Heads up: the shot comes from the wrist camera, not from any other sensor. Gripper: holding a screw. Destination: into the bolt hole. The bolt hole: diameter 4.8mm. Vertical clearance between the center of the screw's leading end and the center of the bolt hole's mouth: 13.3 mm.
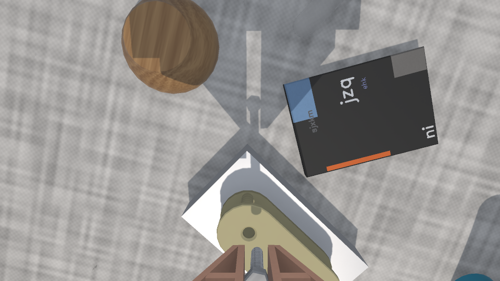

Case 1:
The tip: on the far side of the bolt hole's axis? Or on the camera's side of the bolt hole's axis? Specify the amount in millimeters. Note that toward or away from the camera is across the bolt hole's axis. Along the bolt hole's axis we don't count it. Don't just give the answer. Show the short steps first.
Tip at (257, 252), bolt hole at (248, 233)
Gap along the axis ≈ 13.3 mm
Pushed straight in, it lands at (256, 232)
Its miss has a component of 1.2 px towards the camera
Scale that way ≈ 2.36 px/mm
Offset = 1.2 / 2.36 = 0.5 mm
Final answer: 0.5 mm to the camera's side
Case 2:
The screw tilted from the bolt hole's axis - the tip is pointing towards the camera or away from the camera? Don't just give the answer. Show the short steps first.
If it were straight, the screw would be seen about 33° from end-on
It's seen about 20° from end-on
Its tail end leans 33 - 20 = 13° towards the camera, so its tip points away from the camera
Final answer: away
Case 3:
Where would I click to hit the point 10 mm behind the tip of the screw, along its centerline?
(256, 264)
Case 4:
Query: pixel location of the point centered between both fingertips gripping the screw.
(256, 273)
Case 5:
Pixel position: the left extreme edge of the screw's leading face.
(251, 252)
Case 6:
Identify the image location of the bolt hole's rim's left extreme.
(242, 233)
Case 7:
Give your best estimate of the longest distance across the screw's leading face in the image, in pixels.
12
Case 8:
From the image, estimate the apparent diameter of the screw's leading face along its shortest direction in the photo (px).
12
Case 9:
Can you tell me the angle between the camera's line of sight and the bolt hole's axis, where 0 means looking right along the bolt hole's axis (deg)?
29
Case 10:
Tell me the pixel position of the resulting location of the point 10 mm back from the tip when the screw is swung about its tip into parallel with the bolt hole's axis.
(257, 271)
